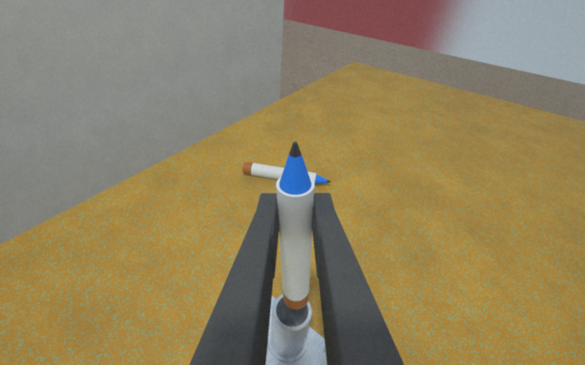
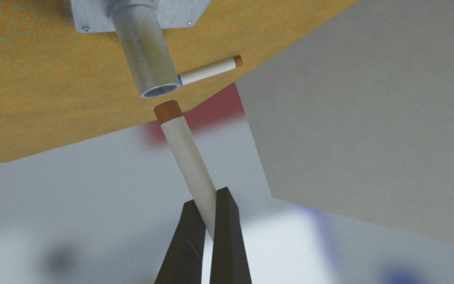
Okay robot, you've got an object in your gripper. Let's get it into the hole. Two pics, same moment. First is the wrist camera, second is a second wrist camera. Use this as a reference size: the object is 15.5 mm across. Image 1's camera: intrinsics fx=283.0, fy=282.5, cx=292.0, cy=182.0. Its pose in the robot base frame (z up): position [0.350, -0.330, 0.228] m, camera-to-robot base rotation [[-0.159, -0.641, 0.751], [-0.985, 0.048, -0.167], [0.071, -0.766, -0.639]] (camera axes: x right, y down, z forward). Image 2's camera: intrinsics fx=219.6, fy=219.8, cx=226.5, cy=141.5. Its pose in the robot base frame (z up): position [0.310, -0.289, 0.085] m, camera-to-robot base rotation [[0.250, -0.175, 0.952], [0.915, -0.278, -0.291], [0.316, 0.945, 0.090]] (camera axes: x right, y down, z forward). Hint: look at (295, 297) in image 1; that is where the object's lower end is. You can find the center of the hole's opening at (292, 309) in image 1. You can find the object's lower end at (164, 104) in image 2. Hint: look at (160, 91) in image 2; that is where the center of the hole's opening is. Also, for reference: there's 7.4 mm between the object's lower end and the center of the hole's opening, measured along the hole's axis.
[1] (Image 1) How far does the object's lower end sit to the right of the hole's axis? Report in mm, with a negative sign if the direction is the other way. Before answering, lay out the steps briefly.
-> Leading end at (295, 297), hole at (292, 309)
Gap along the axis ≈ 7.4 mm
Pushed straight in, it lands at (295, 303)
Its miss has a component of 1.8 px to the right
Scale that way ≈ 1.61 px/mm
Offset = 1.8 / 1.61 = 1.1 mm
Answer: 1.1
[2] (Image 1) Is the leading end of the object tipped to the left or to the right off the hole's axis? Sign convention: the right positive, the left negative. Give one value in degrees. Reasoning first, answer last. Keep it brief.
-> Leading end at (295, 297)
50 mm back along its center line: (295, 247)
If it were straight, that would be at (303, 247)
The difference has a component of 8.1 px to the left
At about 2.01 px/mm, that's 8.1 / 2.01 = 4.0 mm
Its tail end leans asin(4.0 / 50) = 5° that way, so its leading end points to the right
Answer: 5
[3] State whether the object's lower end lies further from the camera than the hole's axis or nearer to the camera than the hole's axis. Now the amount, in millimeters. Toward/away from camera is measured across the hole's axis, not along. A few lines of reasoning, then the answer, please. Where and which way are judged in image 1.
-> Image 1: leading end at (295, 297), hole at (292, 309)
Image 2: leading end at (164, 104), hole at (160, 91)
Let g be the gap along the axis, d the offset away from image 1's camera, and s the offset to the right in image 1
s ≈ 1.1 mm
In image 1 it looks 7.0 mm out along the axis: 0.44 g + 0.9 d - 0.01 s = 7.0
In image 2 it looks 8.1 mm out along the axis: 0.98 g + 0.2 d + 0.04 s = 8.1
Solving: g = 7.4 mm, d = 4.2 mm
Answer: 4.2 mm further
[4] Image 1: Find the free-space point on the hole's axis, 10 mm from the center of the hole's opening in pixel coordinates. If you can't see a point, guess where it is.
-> (293, 301)
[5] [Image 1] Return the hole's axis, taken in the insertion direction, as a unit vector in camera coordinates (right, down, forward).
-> [-0.07, 0.77, 0.64]
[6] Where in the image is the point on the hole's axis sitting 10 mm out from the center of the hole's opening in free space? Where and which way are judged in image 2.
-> (166, 107)
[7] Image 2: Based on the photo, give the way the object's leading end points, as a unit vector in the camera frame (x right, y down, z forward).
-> [-0.39, -0.92, -0.08]
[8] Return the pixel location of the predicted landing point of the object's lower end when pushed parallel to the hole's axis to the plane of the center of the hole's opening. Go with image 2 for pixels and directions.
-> (160, 92)
